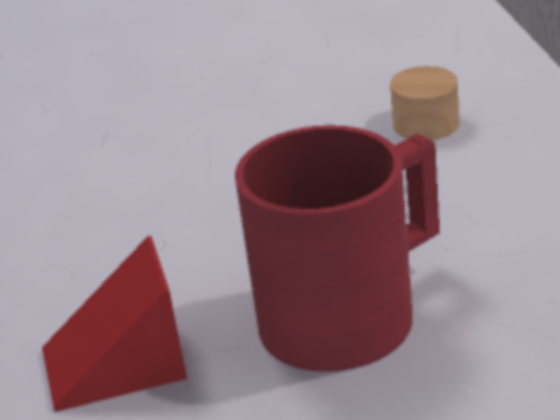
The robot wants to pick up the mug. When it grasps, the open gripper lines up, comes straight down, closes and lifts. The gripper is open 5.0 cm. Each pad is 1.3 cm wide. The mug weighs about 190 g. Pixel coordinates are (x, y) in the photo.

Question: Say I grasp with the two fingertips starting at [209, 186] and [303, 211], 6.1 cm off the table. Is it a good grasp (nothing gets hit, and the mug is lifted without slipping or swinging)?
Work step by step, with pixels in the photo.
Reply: Way in: clear.
The fingers overlap it by 2.3 cm from their tips.
Width at the pads: 0.4 cm
Once gripped, the pads press on it about 10° from head-on.
Weight: about 190 g
Center of mass: [339, 252], 3.7 cm horizontally from the middle of where it's gripped
The pads can hold that.
Answer: Yes.
